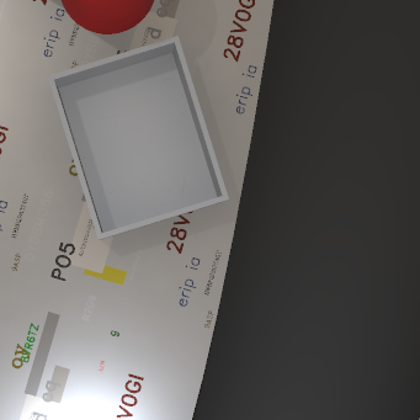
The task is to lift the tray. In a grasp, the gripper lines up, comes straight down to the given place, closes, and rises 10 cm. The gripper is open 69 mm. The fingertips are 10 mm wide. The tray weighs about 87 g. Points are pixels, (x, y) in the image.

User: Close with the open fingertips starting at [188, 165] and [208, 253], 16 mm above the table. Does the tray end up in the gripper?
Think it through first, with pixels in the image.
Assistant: Way in: clear.
The fingers overlap it by 19 mm from their tips.
Width at the pads: 4 mm
Once gripped, the pads press on it head-on.
Weight: about 87 g
Center of mass: [138, 141], 69 mm horizontally from the middle of where it's gripped
The pads can hold that.
Answer: Yes
